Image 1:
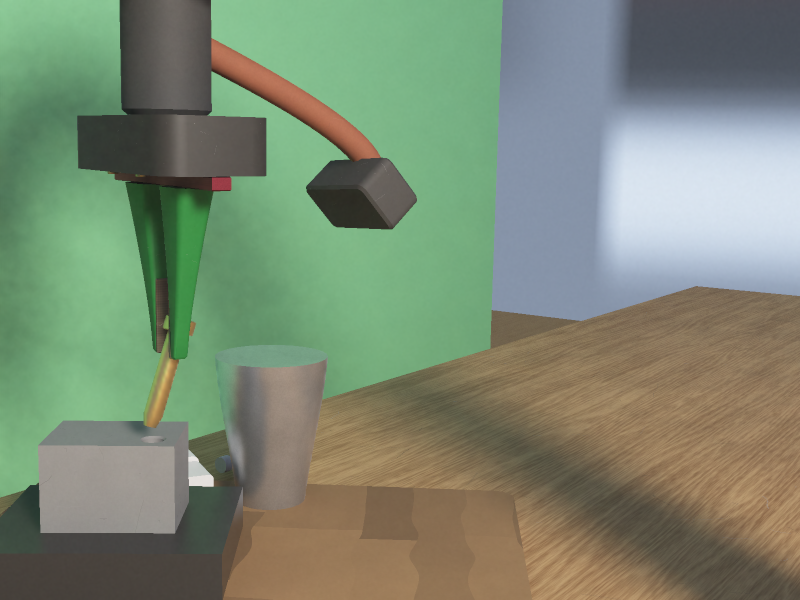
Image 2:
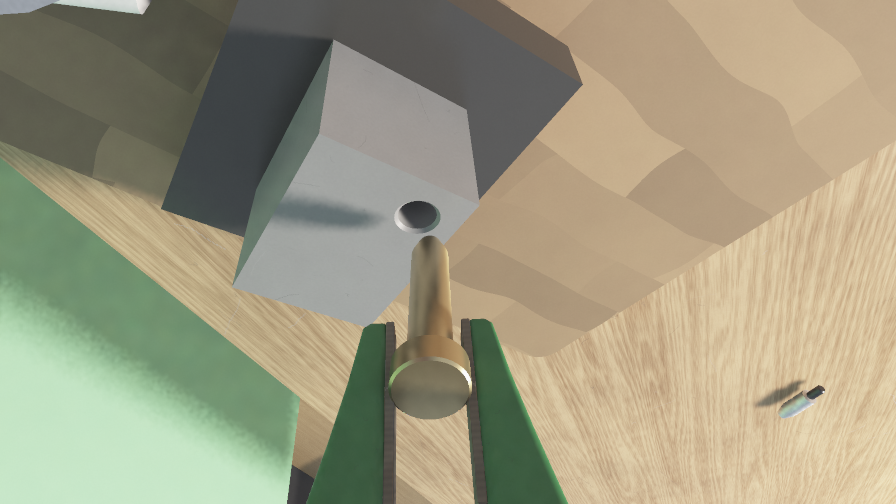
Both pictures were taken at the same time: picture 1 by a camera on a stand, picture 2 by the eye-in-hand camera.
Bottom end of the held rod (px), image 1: [149, 426]
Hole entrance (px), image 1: [153, 439]
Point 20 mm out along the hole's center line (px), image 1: [152, 398]
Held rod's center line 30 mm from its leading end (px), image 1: [167, 364]
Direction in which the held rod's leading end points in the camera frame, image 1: [-0.27, 0.96, -0.07]
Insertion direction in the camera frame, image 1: [-0.02, 0.99, 0.15]
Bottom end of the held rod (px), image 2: [429, 245]
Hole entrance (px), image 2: [417, 217]
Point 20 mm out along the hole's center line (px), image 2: [419, 277]
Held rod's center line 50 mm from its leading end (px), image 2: [430, 381]
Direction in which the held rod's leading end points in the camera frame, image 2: [-0.03, -0.49, 0.87]
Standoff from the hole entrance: 7.4 mm
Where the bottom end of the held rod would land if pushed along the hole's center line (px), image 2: [428, 225]
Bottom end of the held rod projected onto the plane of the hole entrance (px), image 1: [149, 441]
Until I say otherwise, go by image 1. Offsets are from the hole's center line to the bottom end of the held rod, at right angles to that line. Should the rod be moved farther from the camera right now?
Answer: Yes
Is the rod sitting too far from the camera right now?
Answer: No
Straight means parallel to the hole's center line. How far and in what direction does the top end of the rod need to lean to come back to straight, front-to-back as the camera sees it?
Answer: 9° toward the camera
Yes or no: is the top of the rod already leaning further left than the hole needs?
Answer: no
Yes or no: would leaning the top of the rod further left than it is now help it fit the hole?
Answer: yes
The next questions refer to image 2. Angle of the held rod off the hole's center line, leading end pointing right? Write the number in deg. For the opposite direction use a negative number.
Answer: 2
